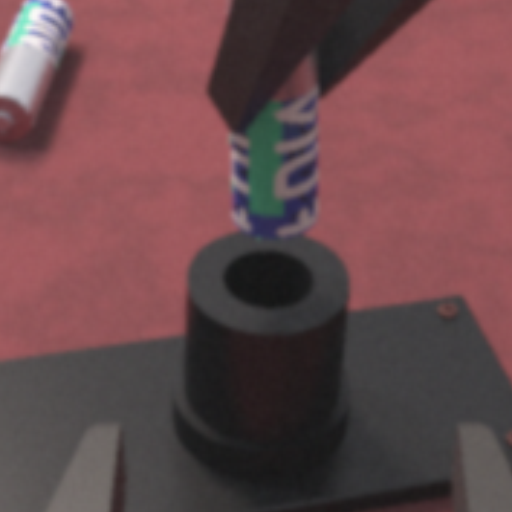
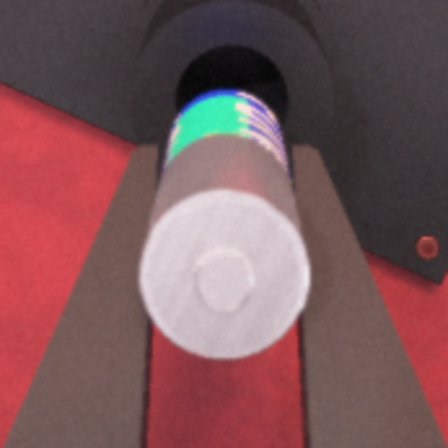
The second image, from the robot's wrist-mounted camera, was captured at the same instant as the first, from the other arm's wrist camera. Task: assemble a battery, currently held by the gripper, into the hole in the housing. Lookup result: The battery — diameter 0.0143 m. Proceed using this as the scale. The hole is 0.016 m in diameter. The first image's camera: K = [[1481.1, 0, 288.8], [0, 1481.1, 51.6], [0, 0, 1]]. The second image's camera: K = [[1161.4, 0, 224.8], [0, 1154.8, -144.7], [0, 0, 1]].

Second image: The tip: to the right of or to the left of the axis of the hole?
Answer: left

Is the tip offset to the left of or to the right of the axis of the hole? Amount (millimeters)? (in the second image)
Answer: left, 0.8 mm

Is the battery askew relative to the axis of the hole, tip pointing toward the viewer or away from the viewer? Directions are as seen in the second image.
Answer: away

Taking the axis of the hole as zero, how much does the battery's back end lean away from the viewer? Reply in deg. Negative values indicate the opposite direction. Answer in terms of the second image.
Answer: -5.4

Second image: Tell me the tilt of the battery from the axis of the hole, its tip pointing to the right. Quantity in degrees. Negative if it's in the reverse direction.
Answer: 0.1

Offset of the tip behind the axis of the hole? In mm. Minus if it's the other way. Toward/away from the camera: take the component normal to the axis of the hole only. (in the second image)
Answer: 1.6

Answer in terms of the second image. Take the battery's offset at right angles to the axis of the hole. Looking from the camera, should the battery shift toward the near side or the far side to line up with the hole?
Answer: Near side
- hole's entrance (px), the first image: (268, 278)
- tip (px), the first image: (275, 217)
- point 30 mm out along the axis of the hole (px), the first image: (277, 136)
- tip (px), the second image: (226, 145)
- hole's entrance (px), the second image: (232, 100)
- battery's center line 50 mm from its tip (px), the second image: (224, 276)
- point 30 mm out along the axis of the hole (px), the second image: (233, 173)
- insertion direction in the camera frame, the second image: [0.00, -0.07, 1.00]
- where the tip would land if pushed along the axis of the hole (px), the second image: (226, 112)
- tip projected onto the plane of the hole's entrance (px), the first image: (270, 285)
